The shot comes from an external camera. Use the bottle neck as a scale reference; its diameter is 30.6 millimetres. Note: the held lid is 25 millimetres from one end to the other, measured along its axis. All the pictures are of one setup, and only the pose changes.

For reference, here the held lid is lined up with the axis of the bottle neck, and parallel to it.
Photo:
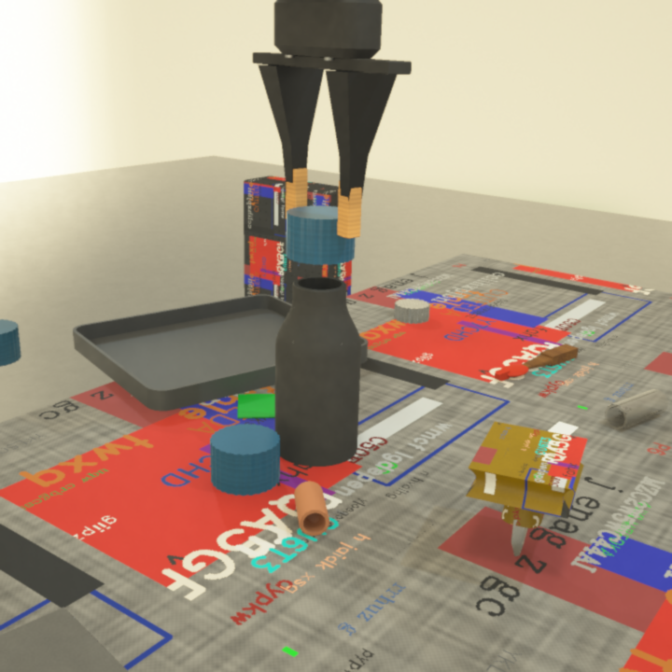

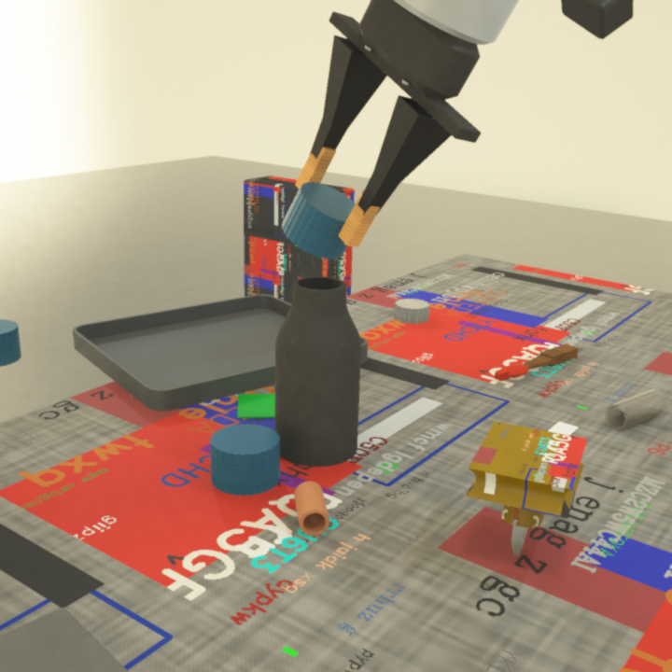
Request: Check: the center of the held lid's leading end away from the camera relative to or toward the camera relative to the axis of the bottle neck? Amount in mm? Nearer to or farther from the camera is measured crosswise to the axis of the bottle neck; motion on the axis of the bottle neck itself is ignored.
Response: Away, 6 mm
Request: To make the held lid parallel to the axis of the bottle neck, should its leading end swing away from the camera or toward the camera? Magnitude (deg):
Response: Toward, 14.8 degrees
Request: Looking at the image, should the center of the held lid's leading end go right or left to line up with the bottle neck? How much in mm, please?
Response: Right, 4 mm

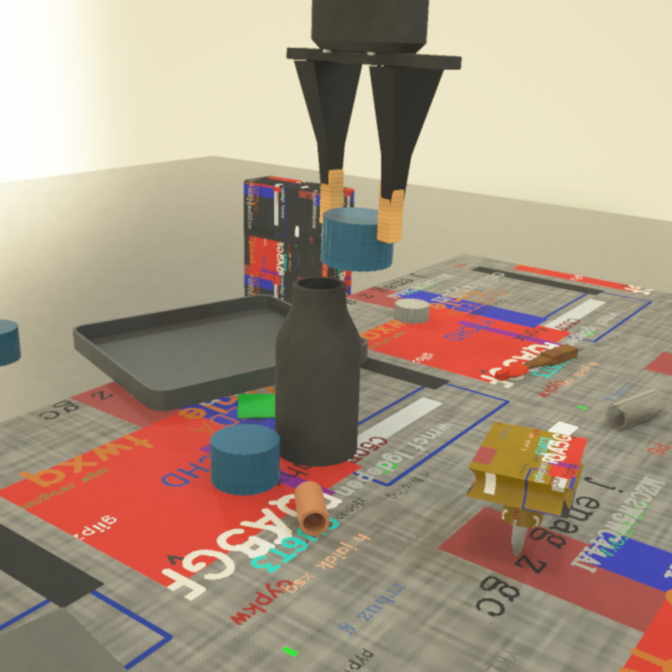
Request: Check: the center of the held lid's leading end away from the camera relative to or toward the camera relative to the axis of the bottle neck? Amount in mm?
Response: Toward, 23 mm
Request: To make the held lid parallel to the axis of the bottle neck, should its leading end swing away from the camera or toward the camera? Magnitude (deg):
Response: Toward, 2.0 degrees
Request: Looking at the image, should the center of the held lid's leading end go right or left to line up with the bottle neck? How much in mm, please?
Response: Left, 20 mm

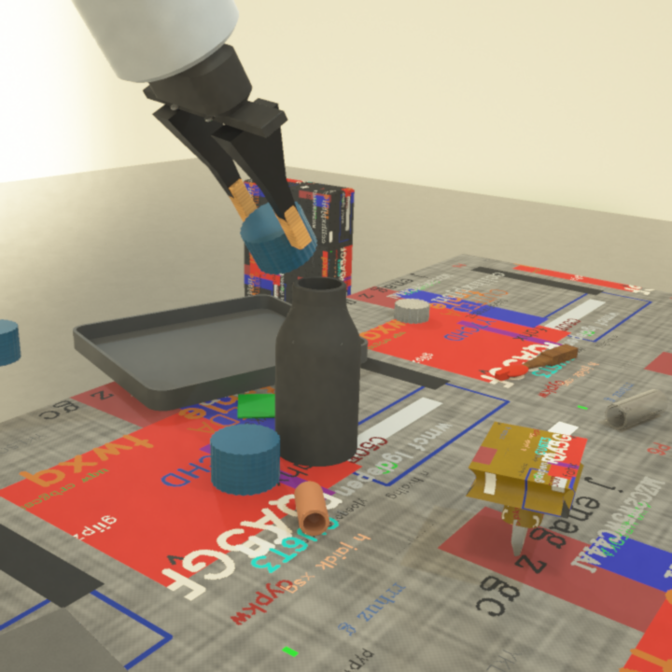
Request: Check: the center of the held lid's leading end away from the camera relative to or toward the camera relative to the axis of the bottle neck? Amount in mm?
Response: Away, 28 mm
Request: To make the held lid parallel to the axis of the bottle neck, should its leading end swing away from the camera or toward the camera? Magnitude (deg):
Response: Toward, 24.4 degrees
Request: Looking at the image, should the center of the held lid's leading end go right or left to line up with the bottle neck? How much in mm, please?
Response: Right, 19 mm

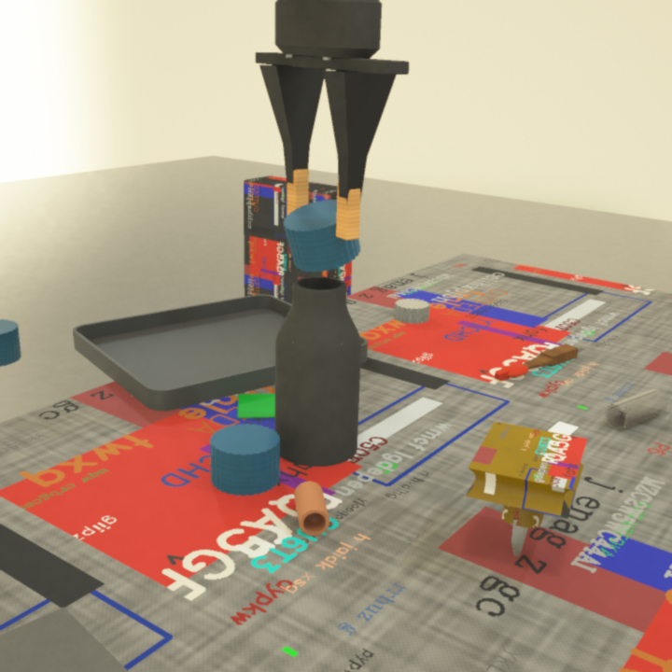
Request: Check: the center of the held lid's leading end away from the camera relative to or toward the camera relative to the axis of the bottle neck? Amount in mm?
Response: Toward, 1 mm
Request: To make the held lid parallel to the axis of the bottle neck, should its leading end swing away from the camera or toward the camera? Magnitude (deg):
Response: Toward, 12.4 degrees
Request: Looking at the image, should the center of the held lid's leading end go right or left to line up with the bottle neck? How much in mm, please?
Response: Left, 4 mm

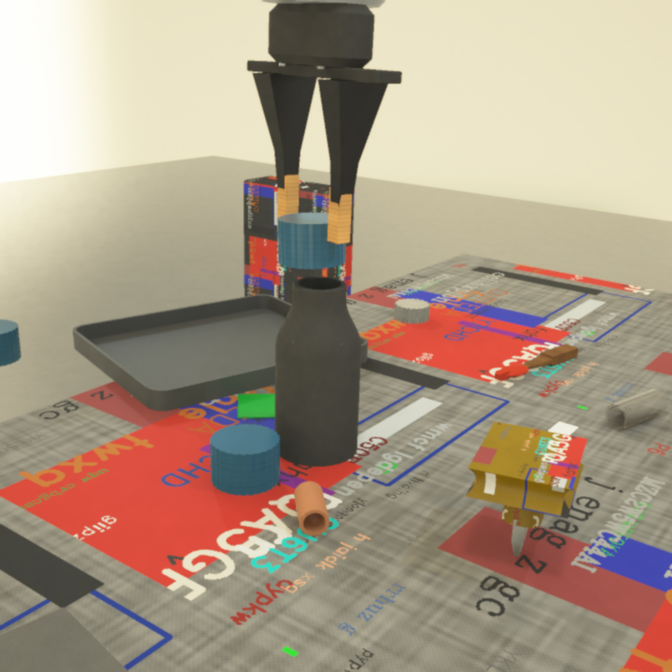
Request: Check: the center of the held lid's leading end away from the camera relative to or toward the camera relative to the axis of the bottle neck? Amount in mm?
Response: Away, 6 mm
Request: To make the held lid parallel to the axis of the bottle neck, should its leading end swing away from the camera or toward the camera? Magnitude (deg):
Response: Away, 1.8 degrees
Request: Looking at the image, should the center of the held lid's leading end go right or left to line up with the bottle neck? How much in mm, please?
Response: Right, 5 mm

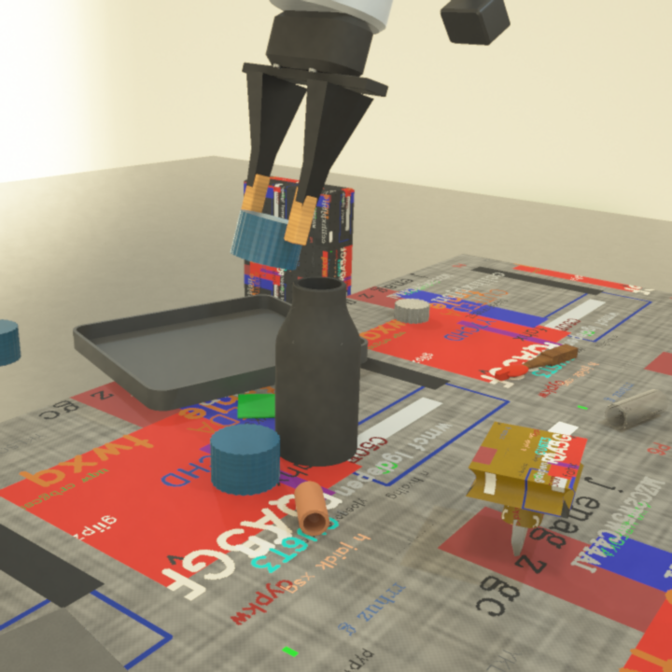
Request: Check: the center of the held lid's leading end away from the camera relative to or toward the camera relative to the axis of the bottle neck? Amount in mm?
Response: Away, 8 mm
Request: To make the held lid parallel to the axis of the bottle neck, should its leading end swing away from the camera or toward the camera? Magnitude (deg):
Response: Away, 8.1 degrees
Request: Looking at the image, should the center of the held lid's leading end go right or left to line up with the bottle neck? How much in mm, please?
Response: Right, 32 mm

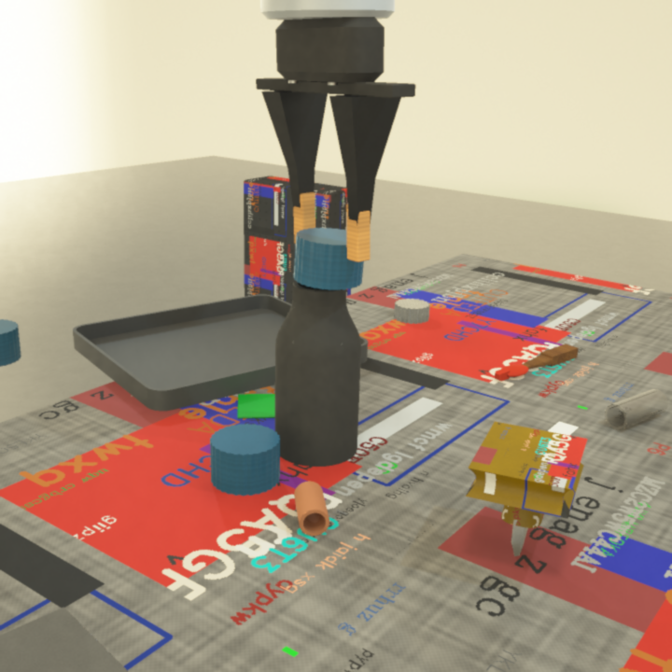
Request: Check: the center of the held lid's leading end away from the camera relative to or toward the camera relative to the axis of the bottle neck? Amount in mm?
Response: Toward, 6 mm
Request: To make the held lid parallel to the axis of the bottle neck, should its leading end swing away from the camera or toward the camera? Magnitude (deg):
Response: Toward, 0.9 degrees
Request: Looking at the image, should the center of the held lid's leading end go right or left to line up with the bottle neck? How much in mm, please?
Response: Left, 4 mm
